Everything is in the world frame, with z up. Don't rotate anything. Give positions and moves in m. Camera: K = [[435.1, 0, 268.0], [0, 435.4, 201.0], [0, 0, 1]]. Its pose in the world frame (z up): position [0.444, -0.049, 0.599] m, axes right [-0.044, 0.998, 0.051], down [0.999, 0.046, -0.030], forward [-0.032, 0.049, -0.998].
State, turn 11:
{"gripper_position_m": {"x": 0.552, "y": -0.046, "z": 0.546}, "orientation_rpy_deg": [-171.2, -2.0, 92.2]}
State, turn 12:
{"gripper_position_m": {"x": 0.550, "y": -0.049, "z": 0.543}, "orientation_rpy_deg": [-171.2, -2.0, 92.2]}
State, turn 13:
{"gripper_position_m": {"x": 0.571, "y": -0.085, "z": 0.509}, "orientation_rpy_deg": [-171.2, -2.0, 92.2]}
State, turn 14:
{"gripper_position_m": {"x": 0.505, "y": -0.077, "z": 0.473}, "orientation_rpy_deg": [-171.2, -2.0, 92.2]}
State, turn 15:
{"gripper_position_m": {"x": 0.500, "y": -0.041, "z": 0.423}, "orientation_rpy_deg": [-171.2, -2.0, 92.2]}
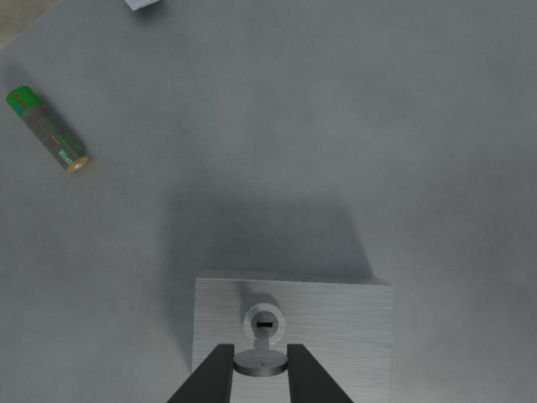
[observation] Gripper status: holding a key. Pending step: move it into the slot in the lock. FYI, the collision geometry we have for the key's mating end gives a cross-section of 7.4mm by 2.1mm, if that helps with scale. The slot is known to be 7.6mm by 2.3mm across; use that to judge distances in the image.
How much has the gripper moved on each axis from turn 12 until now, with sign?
{"x": -0.050, "y": 0.008, "z": -0.120}

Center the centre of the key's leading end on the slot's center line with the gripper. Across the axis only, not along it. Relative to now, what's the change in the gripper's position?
{"x": -0.003, "y": 0.002, "z": 0.000}

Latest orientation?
[-171.2, -2.0, 92.2]
